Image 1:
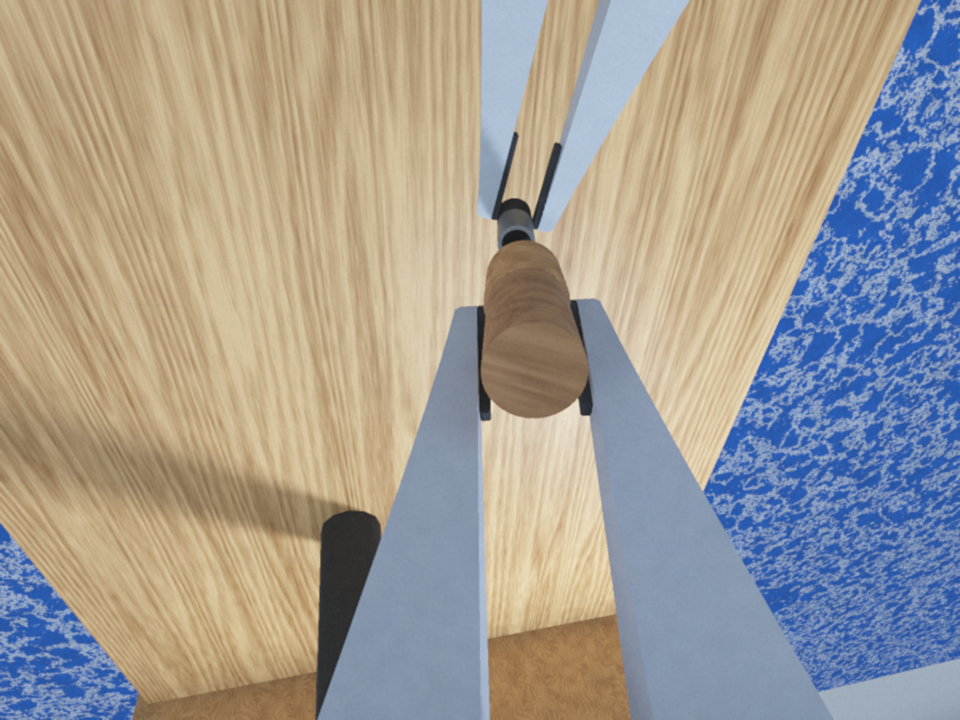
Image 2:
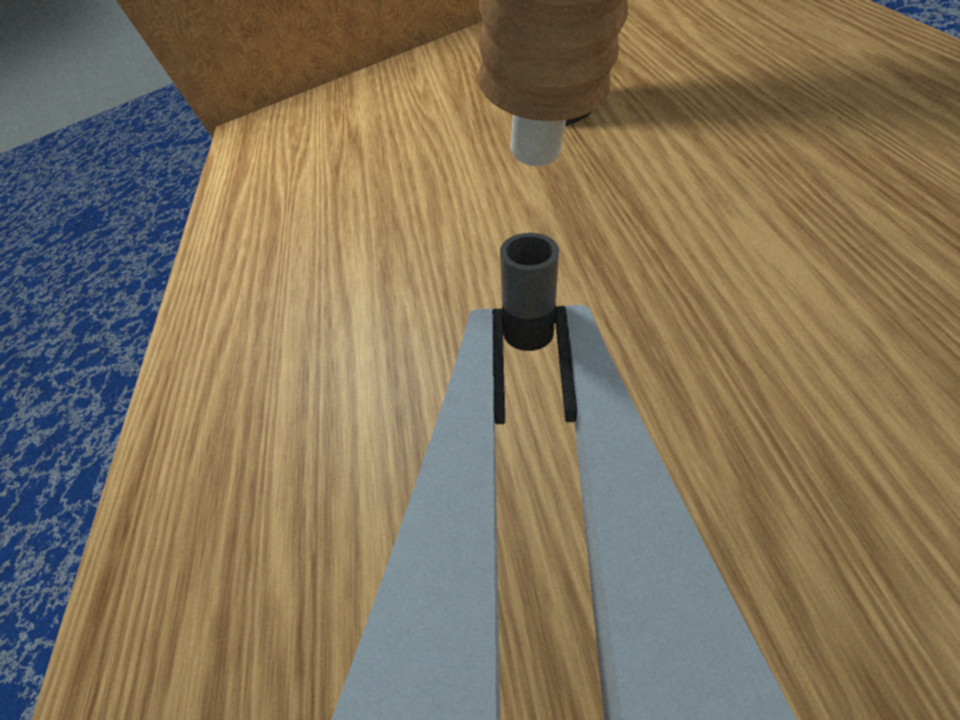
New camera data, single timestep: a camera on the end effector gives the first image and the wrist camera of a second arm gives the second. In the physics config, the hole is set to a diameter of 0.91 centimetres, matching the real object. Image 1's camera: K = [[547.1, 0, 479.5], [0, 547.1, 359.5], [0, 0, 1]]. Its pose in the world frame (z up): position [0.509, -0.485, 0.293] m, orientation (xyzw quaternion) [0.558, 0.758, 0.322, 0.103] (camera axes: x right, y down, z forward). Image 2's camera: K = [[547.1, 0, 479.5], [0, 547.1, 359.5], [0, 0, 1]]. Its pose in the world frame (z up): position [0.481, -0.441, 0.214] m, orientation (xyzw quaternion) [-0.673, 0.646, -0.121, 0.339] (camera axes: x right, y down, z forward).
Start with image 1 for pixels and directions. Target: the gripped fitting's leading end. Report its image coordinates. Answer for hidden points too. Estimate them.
(522, 265)
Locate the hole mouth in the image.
(516, 243)
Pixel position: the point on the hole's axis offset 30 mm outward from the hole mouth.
(520, 292)
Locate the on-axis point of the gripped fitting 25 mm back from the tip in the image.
(525, 294)
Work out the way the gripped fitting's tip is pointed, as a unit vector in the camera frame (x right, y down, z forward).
[0.04, -0.42, 0.91]
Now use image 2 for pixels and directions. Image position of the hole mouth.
(529, 250)
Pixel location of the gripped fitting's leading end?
(535, 149)
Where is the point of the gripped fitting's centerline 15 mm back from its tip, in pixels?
(546, 57)
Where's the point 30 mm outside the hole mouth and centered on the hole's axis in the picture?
(531, 94)
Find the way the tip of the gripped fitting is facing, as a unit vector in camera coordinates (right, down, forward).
[-0.01, 0.49, 0.87]
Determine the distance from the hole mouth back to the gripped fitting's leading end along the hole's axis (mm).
23.3 mm
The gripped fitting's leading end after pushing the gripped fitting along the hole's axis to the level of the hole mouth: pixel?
(533, 264)
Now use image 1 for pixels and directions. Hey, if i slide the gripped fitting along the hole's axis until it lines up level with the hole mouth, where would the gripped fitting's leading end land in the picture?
(518, 229)
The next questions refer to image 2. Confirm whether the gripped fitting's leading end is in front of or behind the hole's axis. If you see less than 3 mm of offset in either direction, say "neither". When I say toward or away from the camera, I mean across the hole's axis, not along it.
In front
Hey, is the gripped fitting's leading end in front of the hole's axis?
Yes
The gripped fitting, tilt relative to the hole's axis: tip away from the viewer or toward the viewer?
Away
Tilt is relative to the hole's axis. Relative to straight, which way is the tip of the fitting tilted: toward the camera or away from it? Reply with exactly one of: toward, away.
away
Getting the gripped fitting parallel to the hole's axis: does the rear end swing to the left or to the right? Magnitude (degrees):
Left, 5 deg
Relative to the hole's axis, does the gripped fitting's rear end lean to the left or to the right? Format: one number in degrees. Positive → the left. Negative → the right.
-5
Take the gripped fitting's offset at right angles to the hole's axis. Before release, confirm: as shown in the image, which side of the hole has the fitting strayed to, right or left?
Right
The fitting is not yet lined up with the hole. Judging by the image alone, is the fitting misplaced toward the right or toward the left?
Toward the right
